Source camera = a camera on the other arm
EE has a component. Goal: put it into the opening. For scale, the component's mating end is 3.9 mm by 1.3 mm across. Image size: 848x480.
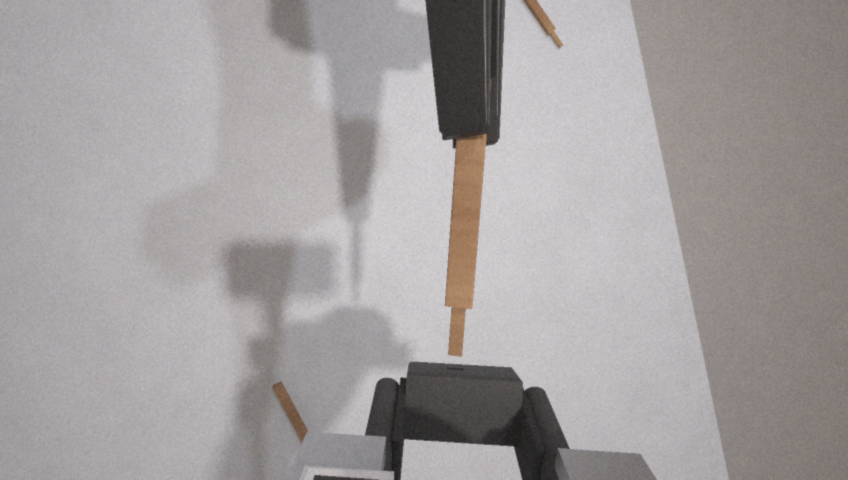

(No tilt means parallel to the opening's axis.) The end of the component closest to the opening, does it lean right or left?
It leans left.
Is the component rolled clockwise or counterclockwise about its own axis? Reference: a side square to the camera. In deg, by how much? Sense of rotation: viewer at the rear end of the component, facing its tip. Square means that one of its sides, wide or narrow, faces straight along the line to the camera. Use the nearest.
Can't tell exactly from this view: probably between 11° clockwise and 22° counterclockwise. I'd look again from closer, or from another side.
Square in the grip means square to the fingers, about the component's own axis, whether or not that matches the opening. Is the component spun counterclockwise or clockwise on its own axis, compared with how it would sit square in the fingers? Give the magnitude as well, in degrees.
Can't tell exactly from this view: probably between 2° clockwise and 31° counterclockwise. I'd look again from closer, or from another side.
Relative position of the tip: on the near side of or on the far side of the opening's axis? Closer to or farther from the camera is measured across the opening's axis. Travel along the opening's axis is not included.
far side
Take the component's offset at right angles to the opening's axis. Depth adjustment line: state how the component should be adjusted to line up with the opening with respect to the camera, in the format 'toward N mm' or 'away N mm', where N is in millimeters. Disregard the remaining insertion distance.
toward 3.2 mm
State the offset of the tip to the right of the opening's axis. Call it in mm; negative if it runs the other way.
-0.1
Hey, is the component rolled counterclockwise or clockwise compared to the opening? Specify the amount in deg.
Can't tell exactly from this view: probably between 29° clockwise and 4° counterclockwise. A closer look or another angle would help.
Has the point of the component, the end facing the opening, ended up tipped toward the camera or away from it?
Away from it
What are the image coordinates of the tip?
(455, 355)
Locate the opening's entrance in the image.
(454, 368)
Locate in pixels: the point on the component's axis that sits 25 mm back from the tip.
(461, 267)
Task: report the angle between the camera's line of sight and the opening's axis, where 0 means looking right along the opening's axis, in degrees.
74
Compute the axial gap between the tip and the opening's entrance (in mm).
2.8
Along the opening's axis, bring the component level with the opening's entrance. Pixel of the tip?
(454, 365)
